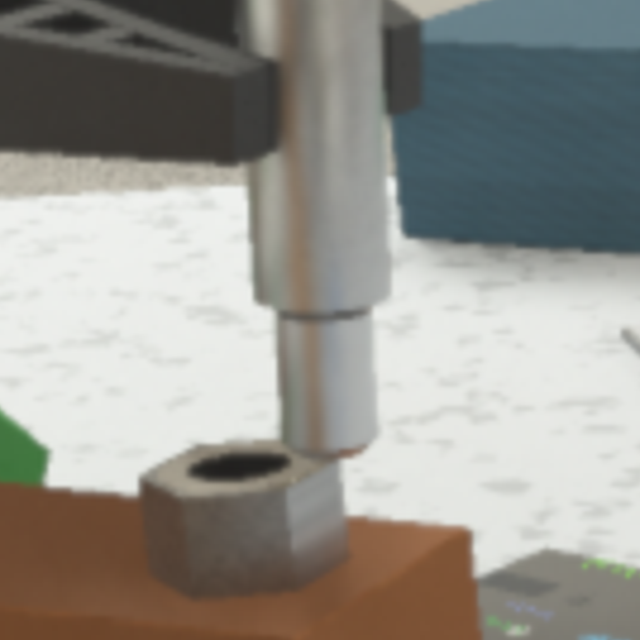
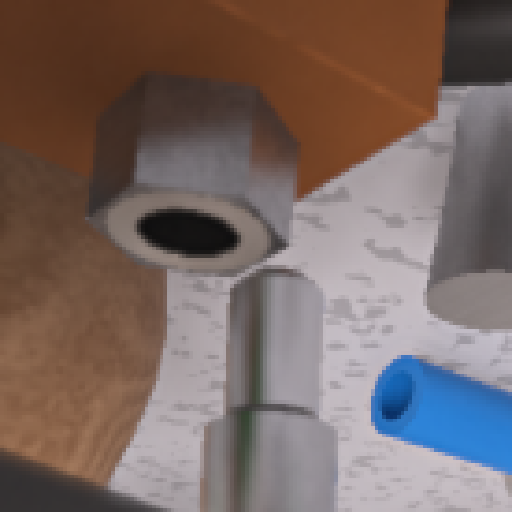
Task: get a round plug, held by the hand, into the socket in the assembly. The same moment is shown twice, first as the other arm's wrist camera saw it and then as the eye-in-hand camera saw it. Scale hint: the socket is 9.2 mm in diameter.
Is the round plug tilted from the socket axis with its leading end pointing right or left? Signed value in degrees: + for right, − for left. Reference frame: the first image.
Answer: -3

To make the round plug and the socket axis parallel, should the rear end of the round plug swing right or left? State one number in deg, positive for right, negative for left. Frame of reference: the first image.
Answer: -3

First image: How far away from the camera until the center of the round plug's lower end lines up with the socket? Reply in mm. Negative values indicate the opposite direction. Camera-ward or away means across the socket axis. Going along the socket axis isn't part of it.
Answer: 4.1
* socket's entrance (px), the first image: (239, 466)
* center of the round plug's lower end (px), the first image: (330, 451)
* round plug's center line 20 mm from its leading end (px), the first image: (319, 228)
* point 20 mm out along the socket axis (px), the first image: (213, 248)
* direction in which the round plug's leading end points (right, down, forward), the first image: [0.00, 0.96, 0.29]
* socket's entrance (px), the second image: (188, 233)
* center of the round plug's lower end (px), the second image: (277, 282)
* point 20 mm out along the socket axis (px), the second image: (164, 458)
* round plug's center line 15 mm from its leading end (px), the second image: (270, 444)
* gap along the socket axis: 1.8 mm
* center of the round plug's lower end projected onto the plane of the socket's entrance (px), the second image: (279, 263)
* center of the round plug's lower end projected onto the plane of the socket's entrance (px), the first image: (332, 470)
